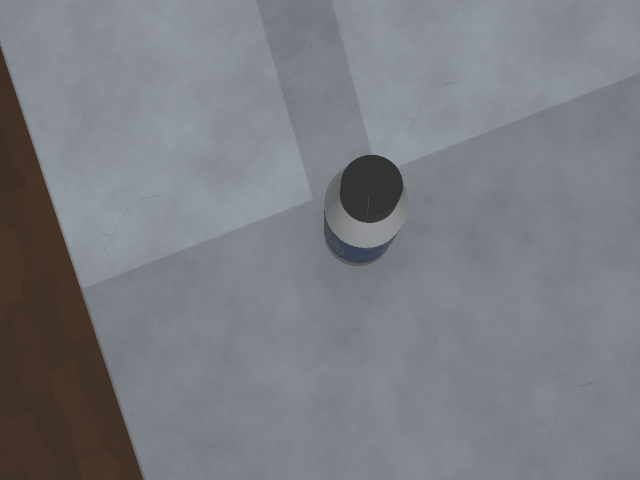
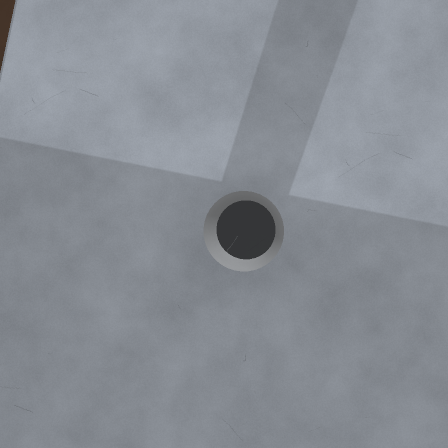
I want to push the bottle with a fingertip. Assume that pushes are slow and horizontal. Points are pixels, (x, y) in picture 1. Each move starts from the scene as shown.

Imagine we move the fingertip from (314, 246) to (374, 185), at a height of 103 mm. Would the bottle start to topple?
Yes

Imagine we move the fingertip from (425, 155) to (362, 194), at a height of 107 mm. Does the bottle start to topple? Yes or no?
Yes
